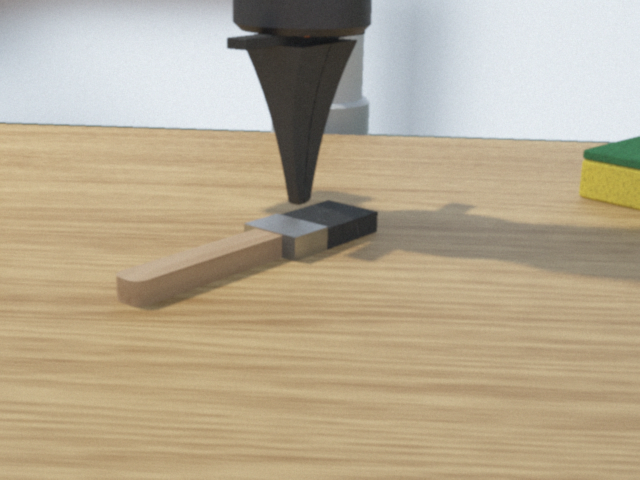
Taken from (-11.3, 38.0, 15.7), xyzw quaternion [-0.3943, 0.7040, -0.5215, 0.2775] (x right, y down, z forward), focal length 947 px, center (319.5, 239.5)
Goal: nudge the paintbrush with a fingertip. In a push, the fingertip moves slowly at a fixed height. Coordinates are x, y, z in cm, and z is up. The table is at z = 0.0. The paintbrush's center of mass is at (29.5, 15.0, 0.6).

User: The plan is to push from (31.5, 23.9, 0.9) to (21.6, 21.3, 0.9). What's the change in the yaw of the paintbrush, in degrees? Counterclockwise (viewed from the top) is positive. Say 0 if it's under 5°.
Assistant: 32
